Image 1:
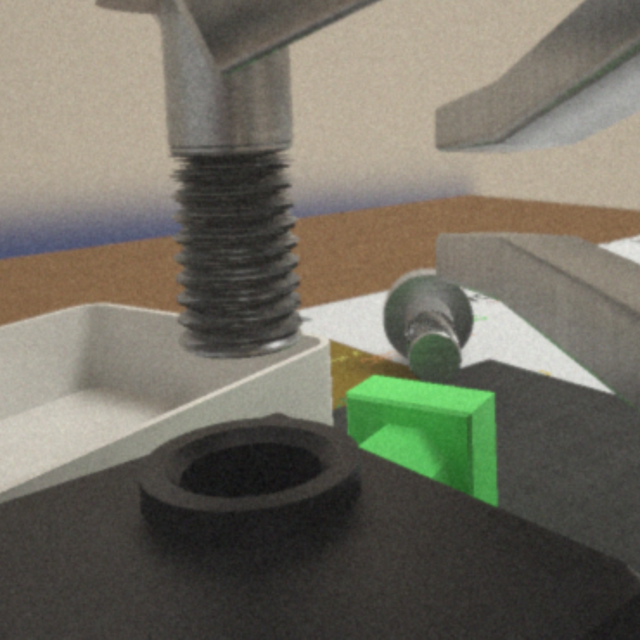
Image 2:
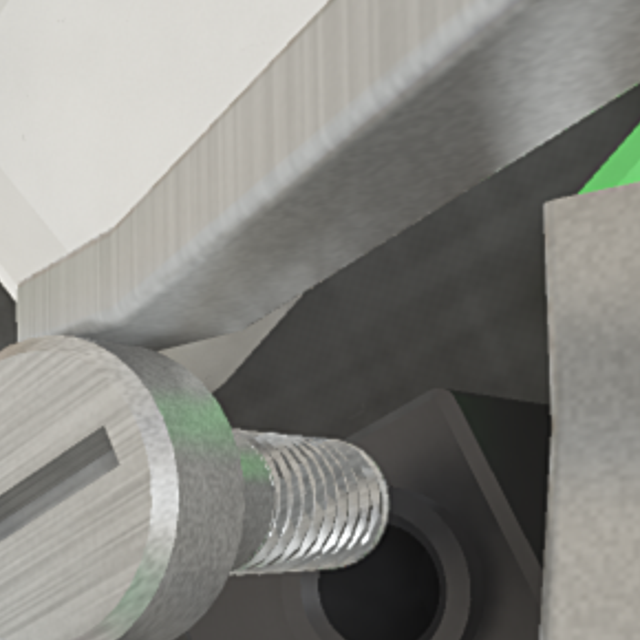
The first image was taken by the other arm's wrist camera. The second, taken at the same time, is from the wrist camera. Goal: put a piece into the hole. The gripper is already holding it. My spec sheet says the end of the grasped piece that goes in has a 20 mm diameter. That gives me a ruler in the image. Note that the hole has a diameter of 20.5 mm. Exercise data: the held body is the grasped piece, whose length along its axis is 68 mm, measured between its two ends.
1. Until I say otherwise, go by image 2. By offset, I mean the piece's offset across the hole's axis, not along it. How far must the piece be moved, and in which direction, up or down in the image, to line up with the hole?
12.9 mm down
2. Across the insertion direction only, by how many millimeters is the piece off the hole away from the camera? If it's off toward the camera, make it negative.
-1.3 mm
